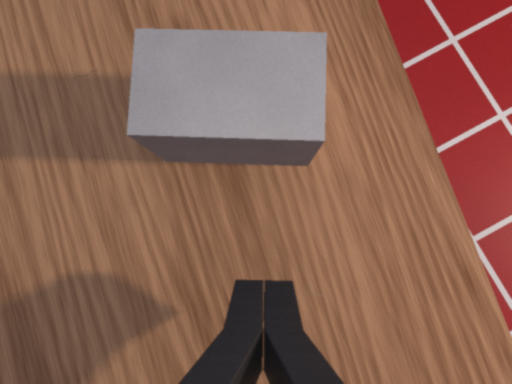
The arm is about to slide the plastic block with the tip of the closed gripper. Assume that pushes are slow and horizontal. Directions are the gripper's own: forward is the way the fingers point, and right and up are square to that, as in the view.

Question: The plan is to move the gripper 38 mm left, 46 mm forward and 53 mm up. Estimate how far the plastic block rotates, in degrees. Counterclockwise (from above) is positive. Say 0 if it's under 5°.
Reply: -36

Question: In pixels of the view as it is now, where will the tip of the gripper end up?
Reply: (159, 96)

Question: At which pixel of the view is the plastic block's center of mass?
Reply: (233, 107)

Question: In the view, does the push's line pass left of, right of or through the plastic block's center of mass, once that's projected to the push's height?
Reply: Left of it

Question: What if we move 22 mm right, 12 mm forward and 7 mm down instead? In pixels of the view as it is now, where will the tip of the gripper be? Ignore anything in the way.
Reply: (322, 289)

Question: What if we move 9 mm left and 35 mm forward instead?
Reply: (242, 230)

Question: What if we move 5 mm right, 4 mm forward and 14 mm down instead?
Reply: (278, 319)

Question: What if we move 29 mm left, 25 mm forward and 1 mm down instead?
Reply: (191, 249)
